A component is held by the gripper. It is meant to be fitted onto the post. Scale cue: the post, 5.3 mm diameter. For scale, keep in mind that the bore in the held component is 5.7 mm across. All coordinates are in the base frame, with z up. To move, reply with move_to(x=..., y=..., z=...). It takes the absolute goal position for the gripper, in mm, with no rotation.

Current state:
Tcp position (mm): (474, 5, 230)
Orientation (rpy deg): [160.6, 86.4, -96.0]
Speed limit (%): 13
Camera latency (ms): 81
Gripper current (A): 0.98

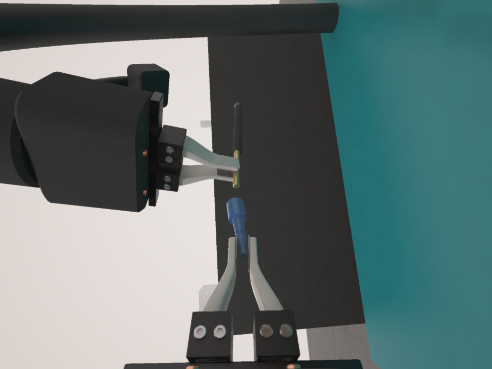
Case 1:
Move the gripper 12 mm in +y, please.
move_to(x=474, y=17, z=230)

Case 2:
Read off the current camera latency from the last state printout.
81 ms
